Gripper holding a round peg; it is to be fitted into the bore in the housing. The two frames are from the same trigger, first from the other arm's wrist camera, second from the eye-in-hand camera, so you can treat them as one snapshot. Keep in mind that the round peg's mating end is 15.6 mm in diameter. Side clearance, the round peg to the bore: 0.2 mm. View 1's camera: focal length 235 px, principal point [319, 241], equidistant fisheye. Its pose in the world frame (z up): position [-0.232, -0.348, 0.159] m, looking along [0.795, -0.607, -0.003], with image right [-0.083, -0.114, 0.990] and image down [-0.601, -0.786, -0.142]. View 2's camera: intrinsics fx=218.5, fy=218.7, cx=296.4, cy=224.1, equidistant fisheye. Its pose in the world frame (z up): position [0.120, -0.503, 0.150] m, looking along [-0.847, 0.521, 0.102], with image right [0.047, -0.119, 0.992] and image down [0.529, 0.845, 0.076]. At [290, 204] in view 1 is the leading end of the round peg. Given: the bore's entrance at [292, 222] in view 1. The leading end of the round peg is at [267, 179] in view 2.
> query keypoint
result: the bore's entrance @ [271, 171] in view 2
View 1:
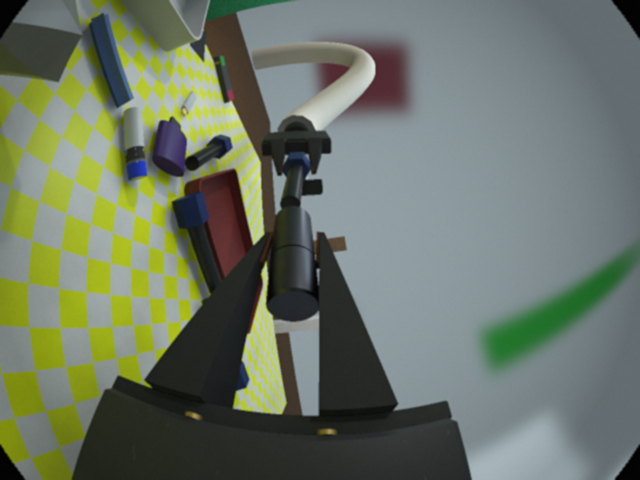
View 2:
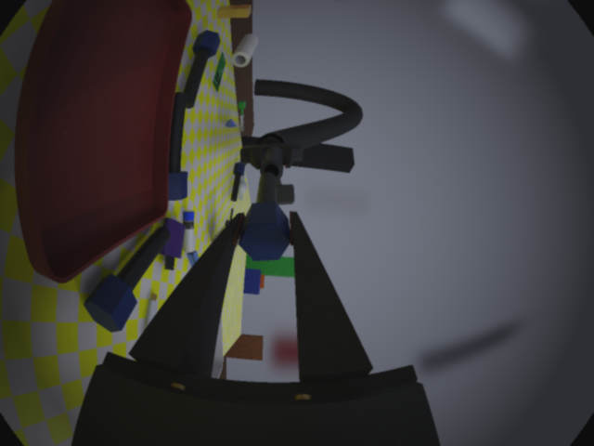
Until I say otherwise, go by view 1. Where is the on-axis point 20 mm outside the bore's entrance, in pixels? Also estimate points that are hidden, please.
[292, 207]
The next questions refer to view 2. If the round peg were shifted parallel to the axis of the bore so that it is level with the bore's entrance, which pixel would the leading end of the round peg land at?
[269, 171]
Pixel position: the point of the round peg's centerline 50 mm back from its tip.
[266, 203]
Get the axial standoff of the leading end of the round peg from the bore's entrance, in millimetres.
24.0 mm
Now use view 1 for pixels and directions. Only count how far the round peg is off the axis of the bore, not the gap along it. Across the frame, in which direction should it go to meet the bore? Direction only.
right
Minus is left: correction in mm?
2.0 mm
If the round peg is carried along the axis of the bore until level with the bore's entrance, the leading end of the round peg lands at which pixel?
[289, 221]
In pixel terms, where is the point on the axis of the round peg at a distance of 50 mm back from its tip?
[294, 179]
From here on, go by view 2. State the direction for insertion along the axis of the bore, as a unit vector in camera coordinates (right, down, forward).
[-0.04, -0.53, 0.85]
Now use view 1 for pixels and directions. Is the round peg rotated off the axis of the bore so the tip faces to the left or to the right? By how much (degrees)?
Left, 3 degrees
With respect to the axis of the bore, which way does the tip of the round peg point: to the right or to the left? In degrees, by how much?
Left, 3 degrees
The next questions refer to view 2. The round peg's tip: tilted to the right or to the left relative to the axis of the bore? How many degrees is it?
Left, 3 degrees
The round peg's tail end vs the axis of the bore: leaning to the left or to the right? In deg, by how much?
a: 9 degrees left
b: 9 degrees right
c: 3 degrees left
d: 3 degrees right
d
